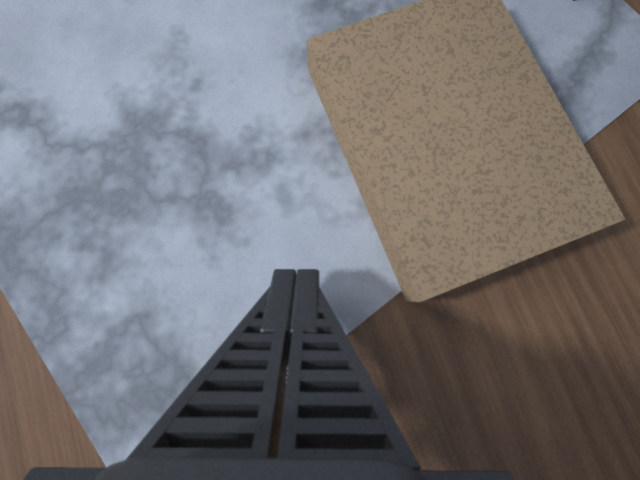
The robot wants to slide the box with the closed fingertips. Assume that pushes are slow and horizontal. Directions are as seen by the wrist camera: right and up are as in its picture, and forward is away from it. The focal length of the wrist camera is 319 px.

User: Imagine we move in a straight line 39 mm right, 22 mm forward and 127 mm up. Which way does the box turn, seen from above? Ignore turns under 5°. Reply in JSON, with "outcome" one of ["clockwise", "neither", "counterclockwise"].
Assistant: {"outcome": "clockwise"}
